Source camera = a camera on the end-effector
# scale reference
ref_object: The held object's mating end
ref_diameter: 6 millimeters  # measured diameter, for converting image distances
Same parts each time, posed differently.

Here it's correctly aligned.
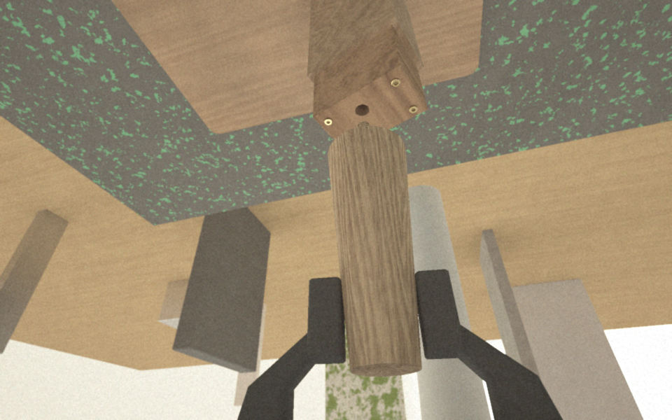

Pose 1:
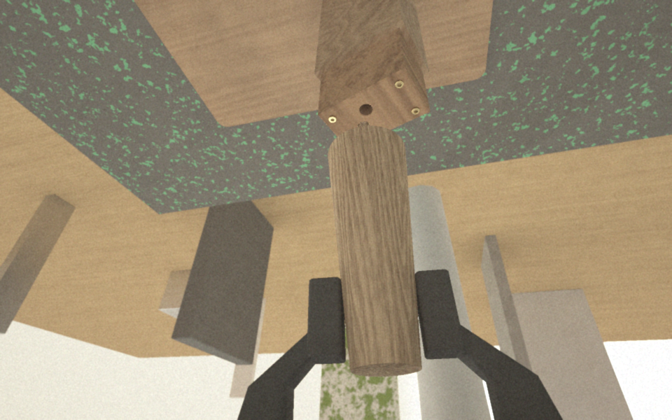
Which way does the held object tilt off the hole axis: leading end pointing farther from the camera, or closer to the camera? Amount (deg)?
0 deg
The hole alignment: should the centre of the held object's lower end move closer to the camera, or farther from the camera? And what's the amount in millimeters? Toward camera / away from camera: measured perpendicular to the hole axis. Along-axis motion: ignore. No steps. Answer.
3 mm farther
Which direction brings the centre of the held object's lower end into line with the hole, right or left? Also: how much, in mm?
1 mm right
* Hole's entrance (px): (366, 110)
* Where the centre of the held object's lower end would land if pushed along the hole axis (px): (363, 105)

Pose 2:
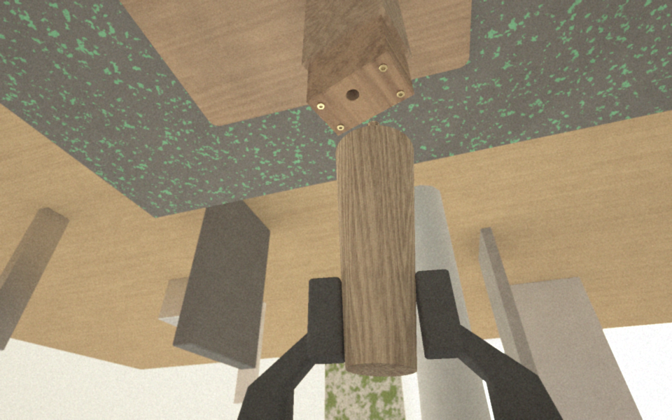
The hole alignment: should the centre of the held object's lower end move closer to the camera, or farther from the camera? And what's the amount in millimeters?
2 mm farther
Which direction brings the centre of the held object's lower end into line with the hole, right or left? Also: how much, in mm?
9 mm left
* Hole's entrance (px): (352, 95)
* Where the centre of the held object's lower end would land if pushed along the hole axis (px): (369, 90)

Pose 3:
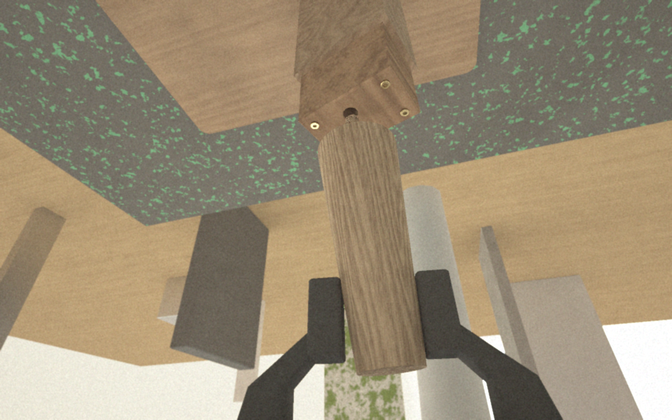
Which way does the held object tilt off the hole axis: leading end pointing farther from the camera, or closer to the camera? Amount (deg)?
3 deg closer
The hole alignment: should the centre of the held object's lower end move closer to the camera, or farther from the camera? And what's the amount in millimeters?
1 mm closer
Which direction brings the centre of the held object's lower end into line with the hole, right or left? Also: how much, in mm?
0 mm
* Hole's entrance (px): (350, 113)
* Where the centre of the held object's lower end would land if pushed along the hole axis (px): (351, 116)

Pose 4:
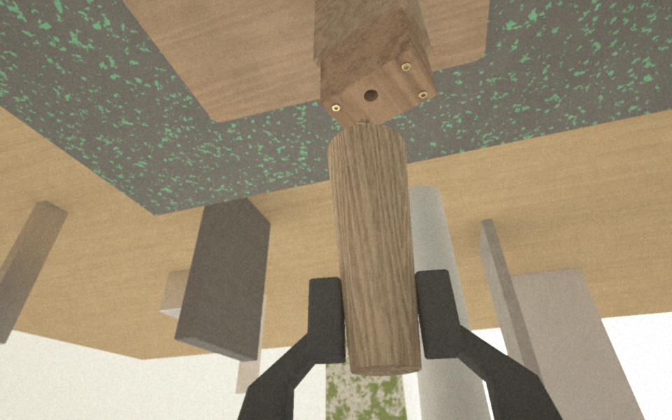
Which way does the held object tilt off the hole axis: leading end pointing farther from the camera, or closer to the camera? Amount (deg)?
0 deg
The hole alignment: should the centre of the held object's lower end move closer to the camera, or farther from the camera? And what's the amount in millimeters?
3 mm closer
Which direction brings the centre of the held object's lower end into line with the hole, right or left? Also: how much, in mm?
5 mm right
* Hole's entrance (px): (371, 96)
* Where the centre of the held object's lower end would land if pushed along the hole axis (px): (361, 102)

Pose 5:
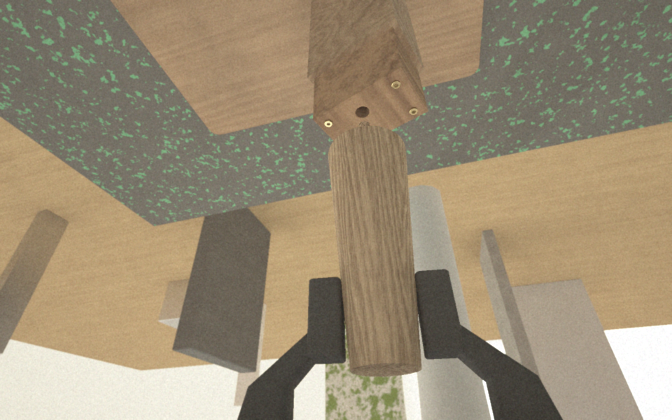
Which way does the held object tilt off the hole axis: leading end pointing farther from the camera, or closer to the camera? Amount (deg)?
0 deg
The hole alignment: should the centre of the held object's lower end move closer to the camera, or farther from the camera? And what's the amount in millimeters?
0 mm
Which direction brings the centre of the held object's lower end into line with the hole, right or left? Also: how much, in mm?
0 mm
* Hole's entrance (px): (362, 112)
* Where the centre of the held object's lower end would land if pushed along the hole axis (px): (362, 112)

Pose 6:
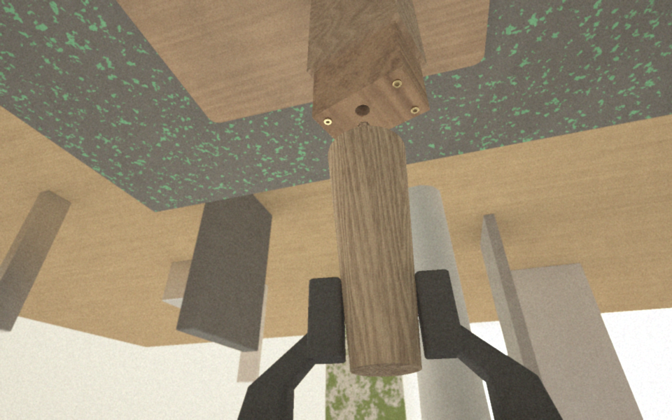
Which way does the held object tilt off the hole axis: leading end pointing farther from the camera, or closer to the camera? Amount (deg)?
3 deg farther
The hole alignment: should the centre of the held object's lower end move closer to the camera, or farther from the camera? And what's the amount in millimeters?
2 mm closer
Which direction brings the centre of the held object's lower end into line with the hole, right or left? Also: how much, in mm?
0 mm
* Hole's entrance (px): (362, 110)
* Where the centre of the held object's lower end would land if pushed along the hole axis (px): (363, 114)

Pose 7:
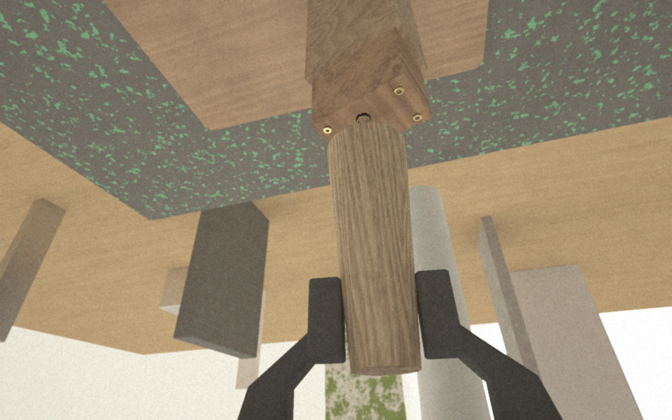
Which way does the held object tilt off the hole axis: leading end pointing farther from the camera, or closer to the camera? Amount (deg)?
0 deg
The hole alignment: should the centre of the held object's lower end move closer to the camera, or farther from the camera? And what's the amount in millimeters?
0 mm
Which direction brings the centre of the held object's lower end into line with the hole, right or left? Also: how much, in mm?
0 mm
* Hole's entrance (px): (363, 118)
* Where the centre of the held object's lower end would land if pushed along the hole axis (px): (363, 119)
